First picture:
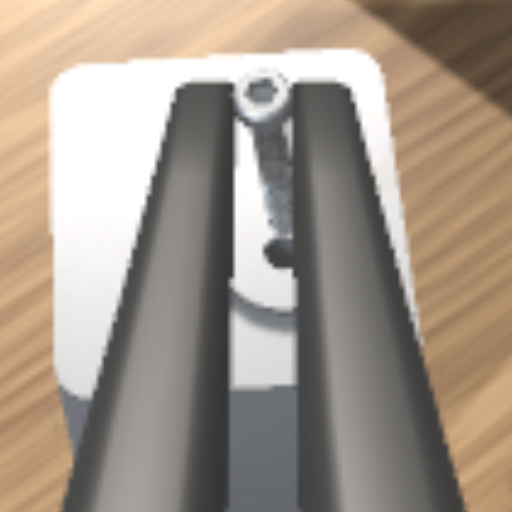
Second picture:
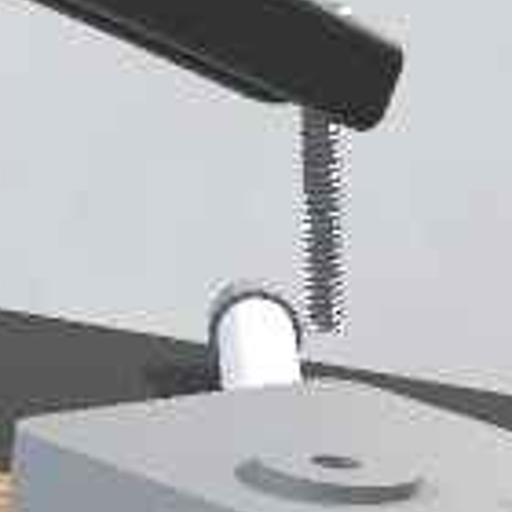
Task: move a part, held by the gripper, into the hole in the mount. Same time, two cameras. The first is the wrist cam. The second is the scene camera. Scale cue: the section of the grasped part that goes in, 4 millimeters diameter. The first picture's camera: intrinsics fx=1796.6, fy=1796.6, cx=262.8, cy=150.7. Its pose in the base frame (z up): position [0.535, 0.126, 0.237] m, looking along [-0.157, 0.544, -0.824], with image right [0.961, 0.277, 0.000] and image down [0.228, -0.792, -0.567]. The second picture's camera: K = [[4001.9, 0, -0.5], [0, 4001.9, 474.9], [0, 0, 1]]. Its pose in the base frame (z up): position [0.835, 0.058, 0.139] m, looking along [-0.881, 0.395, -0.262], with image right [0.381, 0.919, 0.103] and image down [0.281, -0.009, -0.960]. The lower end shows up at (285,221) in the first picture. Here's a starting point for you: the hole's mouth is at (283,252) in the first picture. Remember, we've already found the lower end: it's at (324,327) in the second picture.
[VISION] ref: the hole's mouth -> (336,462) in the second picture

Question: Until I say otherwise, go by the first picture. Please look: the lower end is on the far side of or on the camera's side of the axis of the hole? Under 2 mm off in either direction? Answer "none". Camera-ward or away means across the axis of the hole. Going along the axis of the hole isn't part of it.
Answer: camera's side
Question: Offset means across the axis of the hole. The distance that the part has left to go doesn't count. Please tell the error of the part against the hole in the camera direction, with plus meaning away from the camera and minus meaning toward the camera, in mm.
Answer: -4 mm
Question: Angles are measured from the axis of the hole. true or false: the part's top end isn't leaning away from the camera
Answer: true
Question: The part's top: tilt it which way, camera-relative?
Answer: Away from the camera.
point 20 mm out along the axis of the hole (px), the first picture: (285,164)
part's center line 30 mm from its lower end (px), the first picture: (262,96)
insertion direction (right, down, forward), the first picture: [0.00, 0.57, 0.82]
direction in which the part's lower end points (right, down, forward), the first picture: [0.09, 0.47, 0.88]
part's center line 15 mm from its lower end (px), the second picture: (321,173)
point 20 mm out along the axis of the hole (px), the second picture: (362,262)
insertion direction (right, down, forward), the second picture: [-0.10, 0.96, 0.26]
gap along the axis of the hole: 0.014 m
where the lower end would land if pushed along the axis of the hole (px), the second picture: (306,466)
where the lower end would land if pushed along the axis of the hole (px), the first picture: (283,279)
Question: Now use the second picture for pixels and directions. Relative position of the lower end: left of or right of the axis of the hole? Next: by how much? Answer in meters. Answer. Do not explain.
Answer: left, 0.003 m
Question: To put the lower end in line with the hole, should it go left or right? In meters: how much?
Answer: right, 0.003 m
